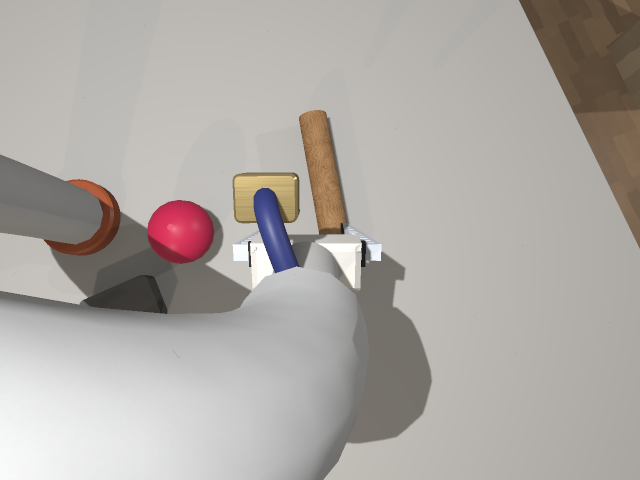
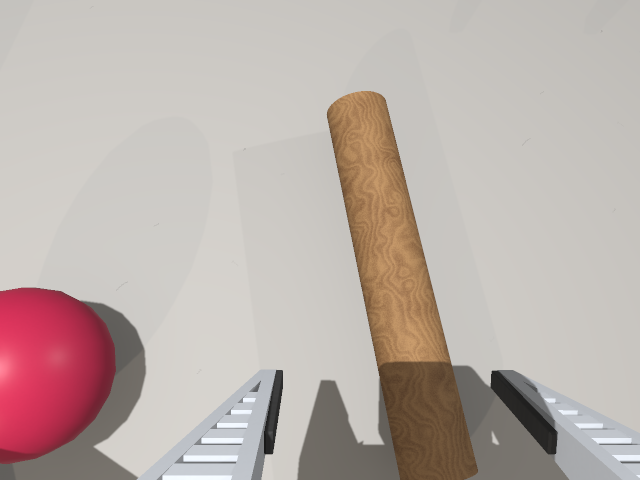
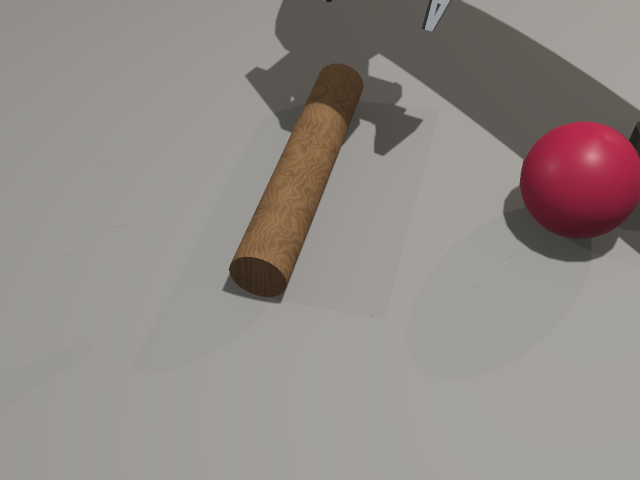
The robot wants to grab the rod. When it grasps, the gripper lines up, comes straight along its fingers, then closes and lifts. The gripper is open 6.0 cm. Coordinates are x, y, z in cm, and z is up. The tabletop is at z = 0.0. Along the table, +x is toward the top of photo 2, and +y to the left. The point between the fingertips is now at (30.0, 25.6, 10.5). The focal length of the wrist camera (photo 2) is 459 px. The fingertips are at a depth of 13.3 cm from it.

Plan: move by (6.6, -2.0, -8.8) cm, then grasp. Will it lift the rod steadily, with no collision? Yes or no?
Yes

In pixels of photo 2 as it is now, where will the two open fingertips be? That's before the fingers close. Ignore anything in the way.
(335, 247) and (451, 247)

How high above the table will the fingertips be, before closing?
1.7 cm
